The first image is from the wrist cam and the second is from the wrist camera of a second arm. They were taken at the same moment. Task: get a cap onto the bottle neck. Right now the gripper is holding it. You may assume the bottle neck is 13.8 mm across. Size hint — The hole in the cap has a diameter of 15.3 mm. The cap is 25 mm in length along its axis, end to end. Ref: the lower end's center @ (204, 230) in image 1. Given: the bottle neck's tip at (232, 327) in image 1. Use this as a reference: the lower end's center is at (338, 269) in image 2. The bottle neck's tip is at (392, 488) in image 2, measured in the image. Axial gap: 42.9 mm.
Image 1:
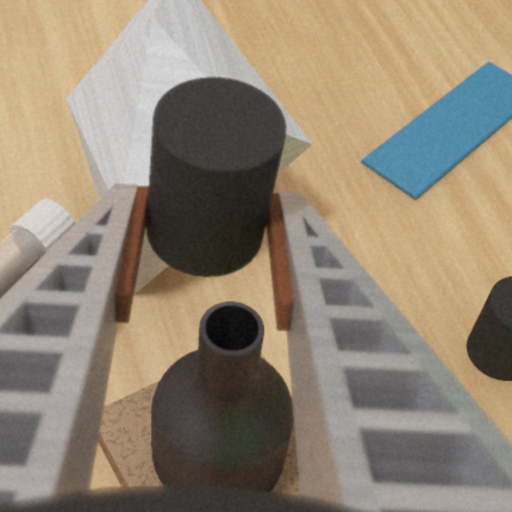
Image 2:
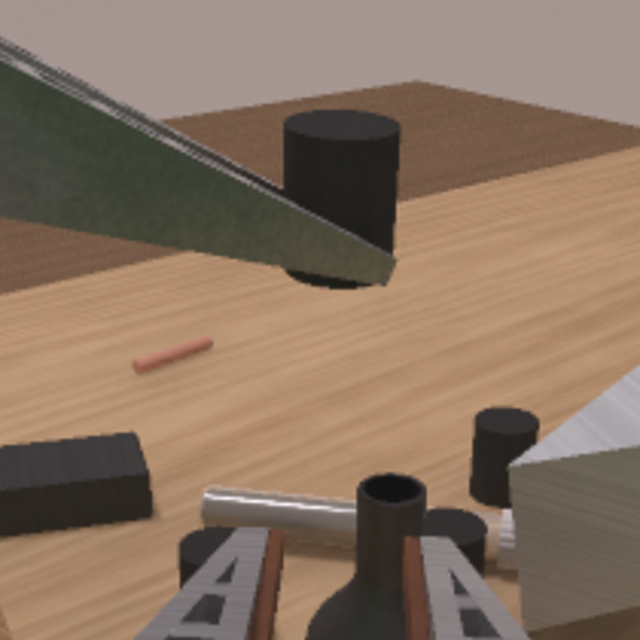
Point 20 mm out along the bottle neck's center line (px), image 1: (238, 271)
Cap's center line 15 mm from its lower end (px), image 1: (213, 169)
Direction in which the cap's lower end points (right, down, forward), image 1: [-0.10, 0.65, 0.76]
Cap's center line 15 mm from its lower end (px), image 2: (340, 185)
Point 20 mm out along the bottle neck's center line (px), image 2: (395, 394)
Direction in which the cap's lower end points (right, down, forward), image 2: [-0.04, 0.82, 0.56]
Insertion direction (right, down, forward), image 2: [-0.02, 0.85, 0.53]
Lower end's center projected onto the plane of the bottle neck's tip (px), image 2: (336, 481)
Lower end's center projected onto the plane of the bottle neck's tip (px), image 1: (196, 363)
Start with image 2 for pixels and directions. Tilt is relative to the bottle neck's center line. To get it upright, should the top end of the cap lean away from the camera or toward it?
away
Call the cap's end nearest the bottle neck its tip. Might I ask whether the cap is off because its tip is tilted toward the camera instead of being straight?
No
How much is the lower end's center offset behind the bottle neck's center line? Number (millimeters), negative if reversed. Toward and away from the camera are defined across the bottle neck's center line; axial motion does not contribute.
2.6
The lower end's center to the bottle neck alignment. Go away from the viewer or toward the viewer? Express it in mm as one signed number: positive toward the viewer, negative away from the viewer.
2.6
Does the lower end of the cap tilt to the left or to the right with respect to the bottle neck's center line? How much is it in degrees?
1° left
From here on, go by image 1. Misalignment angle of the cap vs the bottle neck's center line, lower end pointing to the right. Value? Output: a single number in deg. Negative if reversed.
-3
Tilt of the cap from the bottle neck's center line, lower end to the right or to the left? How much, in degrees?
3° left
